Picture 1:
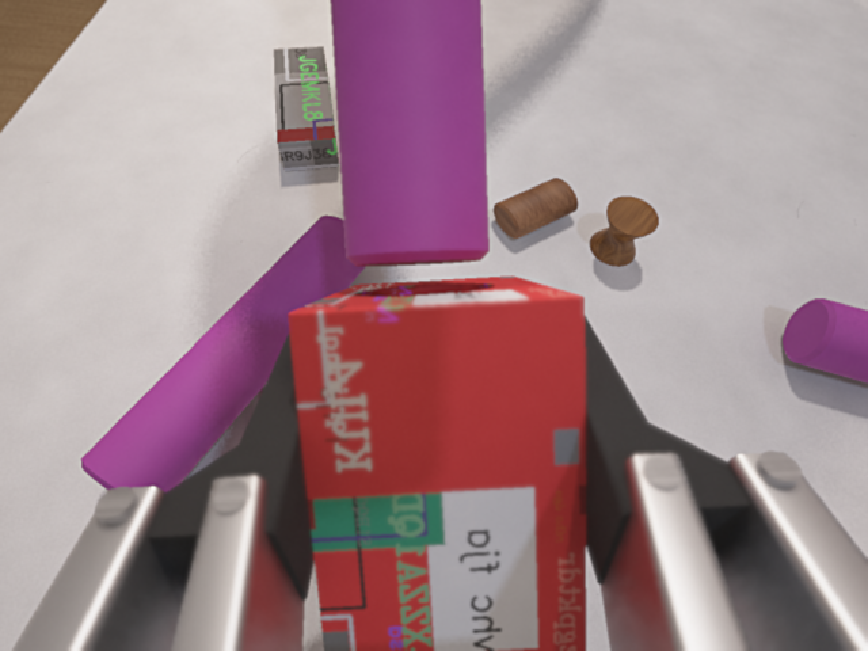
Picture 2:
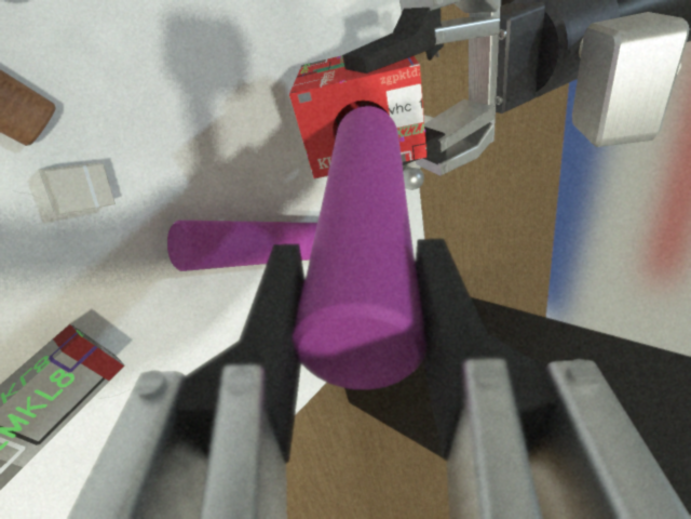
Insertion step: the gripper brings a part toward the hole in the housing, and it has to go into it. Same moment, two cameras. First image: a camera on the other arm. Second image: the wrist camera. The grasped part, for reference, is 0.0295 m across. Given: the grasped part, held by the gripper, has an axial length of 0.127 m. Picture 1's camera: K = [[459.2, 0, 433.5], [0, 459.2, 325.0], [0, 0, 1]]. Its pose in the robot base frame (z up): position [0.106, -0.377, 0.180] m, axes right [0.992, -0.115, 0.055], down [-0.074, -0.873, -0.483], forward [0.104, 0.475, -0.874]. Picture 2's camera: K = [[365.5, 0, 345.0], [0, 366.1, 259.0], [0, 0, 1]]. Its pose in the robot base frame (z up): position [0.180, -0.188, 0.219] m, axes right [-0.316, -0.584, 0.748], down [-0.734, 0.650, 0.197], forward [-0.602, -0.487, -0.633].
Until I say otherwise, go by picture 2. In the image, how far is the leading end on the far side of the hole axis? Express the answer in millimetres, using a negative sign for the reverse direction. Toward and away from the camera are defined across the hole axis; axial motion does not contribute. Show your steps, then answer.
Picture 2: leading end at [367, 136], hole at [362, 131]
Picture 1: leading end at [418, 263], hole at [424, 289]
Let g be the gap along the axis, d the offset away from picture 2's camera, and s the offset to the right in picture 2
s ≈ 2.1 mm
In picture 2 it looks 2.5 mm out along the axis: 0.35 g + 0.94 d - 0.01 s = 2.5
In picture 1 it looks 5.4 mm out along the axis: 1.0 g + 0.01 d - 0.08 s = 5.4
Solving: g = 5.6 mm, d = 0.6 mm
=> 0.6
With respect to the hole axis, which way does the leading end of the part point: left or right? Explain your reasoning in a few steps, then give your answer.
Leading end at [367, 136]
50 mm back along its center line: [365, 186]
If it were straight, that would be at [372, 186]
The difference has a component of 7.4 px left
At about 2.64 px/mm, that's 7.4 / 2.64 = 2.8 mm
Its tail end leans asin(2.8 / 50) = 3° that way, so its leading end points right
=> right
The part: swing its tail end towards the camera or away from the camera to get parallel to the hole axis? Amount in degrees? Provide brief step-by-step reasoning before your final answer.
If it were straight, the part would be seen about 21° from end-on
It's seen about 21° from end-on
Its tail end leans 21 - 21 = 0°
=> 0°
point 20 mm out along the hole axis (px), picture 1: [418, 192]
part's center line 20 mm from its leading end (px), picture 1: [413, 164]
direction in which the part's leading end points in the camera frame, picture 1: [0.04, 0.99, 0.10]
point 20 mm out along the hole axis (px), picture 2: [363, 148]
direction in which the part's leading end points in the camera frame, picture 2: [0.06, -0.63, 0.77]
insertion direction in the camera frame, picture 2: [0.01, -0.64, 0.77]
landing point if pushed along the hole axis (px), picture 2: [366, 132]
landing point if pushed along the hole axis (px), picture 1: [420, 290]
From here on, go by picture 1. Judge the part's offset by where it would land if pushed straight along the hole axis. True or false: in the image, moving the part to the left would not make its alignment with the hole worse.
False
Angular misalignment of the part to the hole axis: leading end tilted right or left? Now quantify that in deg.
1° left
